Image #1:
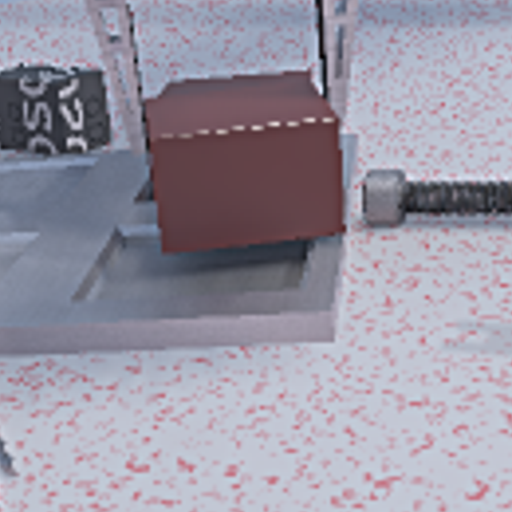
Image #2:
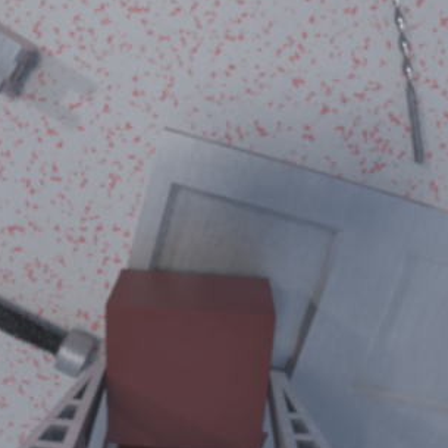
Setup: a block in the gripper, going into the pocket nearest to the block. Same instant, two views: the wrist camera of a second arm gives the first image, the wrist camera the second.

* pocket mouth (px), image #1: [203, 255]
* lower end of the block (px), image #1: [244, 217]
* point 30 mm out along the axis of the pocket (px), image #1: [190, 140]
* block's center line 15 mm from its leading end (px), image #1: [240, 163]
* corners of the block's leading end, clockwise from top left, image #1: [154, 203], [317, 184], [346, 234], [162, 255]
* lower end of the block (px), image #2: [191, 339]
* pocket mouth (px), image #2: [234, 288]
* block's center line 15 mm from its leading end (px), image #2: [189, 360]
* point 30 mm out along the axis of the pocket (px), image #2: [237, 328]
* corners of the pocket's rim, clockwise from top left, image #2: [176, 189], [337, 234], [285, 375], [136, 338]
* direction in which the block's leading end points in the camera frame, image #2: [0.03, -0.26, 0.96]
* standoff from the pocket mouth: 3.1 mm
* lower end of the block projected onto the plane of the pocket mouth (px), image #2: [192, 335]
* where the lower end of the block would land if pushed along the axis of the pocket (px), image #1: [246, 228]

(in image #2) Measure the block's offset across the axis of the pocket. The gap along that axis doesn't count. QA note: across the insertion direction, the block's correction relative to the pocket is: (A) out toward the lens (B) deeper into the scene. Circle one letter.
A

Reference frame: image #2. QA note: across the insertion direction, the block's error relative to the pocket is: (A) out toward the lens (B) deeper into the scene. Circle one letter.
B

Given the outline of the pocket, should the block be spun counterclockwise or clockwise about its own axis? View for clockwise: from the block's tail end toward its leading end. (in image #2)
clockwise

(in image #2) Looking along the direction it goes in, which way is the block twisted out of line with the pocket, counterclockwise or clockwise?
It's twisted 12° counterclockwise out of line.

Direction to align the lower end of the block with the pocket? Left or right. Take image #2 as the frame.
right

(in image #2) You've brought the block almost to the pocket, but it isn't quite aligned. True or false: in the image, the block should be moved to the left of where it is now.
False

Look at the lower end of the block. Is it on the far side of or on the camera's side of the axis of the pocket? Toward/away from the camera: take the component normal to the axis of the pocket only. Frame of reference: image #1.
far side

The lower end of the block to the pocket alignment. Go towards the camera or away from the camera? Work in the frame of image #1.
towards
